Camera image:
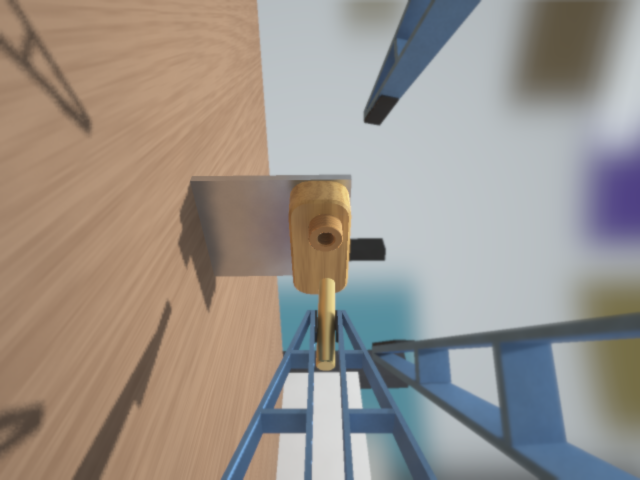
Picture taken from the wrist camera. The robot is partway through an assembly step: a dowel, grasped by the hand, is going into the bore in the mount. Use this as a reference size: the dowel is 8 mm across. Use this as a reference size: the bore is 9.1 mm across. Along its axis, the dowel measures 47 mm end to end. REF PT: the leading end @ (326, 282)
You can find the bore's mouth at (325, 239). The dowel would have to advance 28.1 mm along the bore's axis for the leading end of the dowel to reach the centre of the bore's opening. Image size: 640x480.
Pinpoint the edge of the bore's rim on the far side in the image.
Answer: (326, 245)
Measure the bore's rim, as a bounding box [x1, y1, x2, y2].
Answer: [317, 233, 334, 245]
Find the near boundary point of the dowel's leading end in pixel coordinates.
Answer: (326, 278)
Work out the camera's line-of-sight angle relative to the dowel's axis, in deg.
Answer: 48
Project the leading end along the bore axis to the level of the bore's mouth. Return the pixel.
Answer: (325, 245)
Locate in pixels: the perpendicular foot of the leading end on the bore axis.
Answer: (327, 277)
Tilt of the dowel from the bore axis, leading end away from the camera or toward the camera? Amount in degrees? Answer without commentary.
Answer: 0 degrees
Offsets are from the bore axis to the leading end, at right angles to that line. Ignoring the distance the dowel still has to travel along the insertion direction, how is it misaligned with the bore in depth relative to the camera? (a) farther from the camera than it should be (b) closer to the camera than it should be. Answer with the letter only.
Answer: a
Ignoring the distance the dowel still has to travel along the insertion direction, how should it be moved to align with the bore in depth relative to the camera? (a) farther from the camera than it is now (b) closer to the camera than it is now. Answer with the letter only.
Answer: b
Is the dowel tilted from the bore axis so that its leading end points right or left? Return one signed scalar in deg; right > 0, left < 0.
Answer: +2
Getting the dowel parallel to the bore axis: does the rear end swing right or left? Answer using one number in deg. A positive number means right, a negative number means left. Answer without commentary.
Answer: +2
